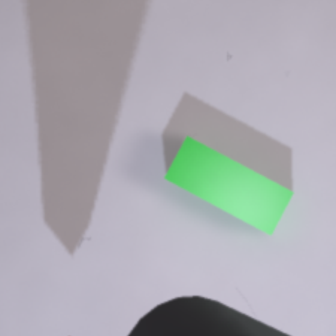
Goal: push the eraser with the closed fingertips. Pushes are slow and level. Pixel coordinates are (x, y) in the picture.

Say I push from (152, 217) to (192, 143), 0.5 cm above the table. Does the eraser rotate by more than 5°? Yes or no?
Yes
